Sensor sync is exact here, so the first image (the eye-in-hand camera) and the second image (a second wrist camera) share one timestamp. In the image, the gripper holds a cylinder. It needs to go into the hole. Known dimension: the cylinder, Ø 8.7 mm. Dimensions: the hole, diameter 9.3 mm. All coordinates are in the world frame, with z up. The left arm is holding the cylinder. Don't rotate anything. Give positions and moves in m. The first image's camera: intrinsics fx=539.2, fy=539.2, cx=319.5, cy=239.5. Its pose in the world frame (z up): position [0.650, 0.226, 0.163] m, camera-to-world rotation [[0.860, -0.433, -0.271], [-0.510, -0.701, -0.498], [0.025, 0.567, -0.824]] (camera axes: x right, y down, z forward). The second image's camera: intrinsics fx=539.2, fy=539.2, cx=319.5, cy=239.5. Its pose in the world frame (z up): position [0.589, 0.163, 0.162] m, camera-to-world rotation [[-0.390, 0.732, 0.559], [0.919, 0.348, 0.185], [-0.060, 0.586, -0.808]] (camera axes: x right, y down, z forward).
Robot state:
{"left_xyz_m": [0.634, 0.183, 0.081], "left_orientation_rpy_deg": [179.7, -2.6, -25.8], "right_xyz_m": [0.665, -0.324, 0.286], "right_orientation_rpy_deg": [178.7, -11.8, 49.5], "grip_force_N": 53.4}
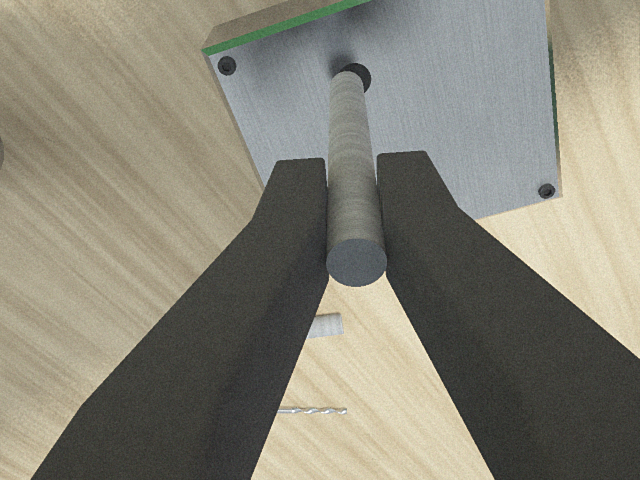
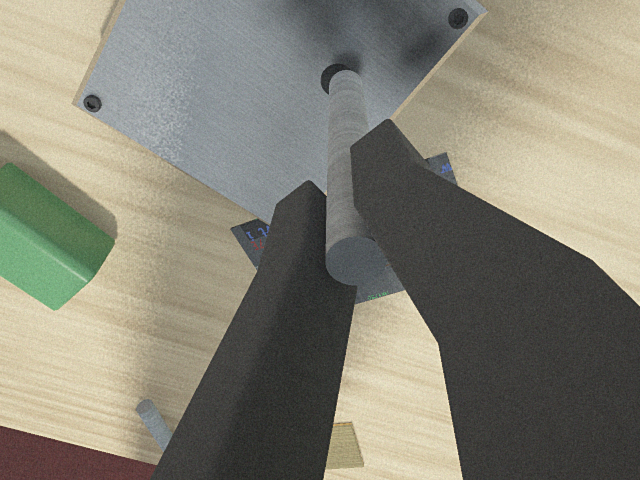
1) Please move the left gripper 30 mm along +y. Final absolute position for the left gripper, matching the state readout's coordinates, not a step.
[0.634, 0.213, 0.081]
